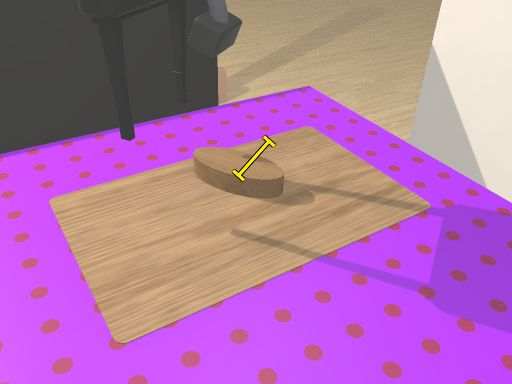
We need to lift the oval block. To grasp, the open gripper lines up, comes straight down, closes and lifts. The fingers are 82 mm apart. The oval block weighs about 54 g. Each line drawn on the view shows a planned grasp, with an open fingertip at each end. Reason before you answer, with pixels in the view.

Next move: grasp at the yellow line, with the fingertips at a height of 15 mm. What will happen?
Open fingertips: (238, 175) and (269, 141)
Way in: a finger hits the oval block at (234, 168).
Answer: A finger hits the oval block on the way in.
